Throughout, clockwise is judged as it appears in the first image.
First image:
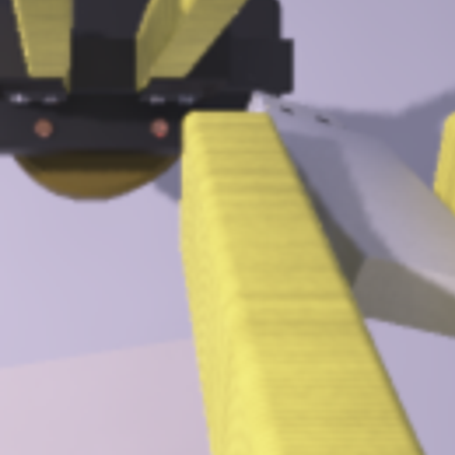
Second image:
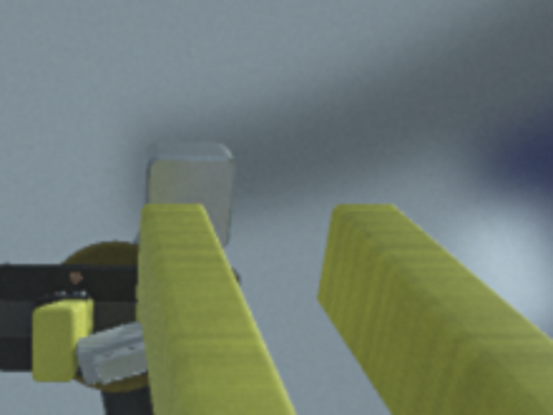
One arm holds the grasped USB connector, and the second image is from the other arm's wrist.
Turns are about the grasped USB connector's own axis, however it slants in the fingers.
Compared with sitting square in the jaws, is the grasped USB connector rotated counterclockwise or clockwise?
clockwise
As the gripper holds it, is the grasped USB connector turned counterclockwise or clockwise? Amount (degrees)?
17 degrees clockwise
